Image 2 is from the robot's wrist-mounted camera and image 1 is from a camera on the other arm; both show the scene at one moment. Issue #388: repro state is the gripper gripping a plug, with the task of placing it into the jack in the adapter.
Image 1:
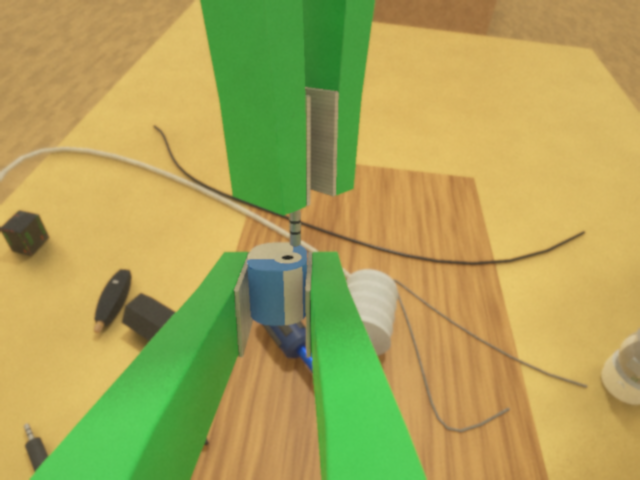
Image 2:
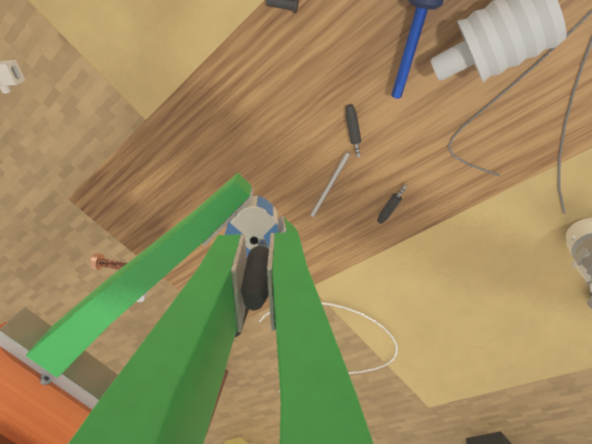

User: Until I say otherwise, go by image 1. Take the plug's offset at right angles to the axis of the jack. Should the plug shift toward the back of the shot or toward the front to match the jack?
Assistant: Toward the front

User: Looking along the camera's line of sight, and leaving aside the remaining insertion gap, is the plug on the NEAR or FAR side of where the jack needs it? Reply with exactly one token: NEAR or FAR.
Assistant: FAR

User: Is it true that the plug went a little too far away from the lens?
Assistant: Yes

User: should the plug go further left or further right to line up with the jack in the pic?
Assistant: further left

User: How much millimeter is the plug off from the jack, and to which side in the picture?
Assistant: 2 mm to the right

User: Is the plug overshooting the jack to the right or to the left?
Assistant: right
